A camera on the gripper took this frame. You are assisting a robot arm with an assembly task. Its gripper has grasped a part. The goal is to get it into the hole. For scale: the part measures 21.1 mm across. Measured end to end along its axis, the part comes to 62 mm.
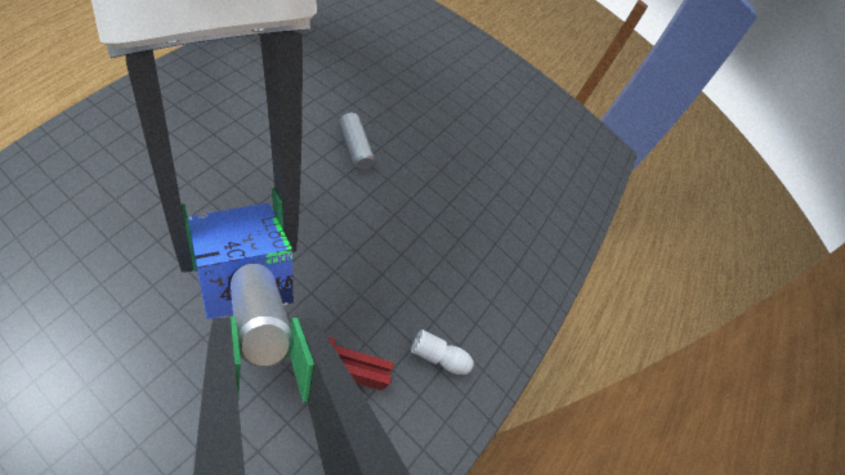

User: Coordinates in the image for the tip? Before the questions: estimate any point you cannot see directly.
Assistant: (252, 283)
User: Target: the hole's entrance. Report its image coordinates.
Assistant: (249, 282)
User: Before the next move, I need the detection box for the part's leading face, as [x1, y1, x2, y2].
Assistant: [234, 266, 270, 299]
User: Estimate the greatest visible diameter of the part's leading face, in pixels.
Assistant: 36 px
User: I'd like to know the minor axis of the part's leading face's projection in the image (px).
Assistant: 33 px
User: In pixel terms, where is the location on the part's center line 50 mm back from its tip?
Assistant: (262, 330)
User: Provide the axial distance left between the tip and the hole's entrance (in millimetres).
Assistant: 7.0 mm
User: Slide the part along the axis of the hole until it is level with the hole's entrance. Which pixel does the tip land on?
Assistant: (249, 274)
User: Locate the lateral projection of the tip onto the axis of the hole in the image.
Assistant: (252, 290)
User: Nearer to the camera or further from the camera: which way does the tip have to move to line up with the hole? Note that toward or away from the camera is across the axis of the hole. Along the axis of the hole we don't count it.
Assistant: Further
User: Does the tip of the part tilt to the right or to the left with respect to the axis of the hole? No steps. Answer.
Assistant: Right
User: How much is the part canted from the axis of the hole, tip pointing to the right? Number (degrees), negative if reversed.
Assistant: +3
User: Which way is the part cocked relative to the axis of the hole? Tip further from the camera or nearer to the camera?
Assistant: Further
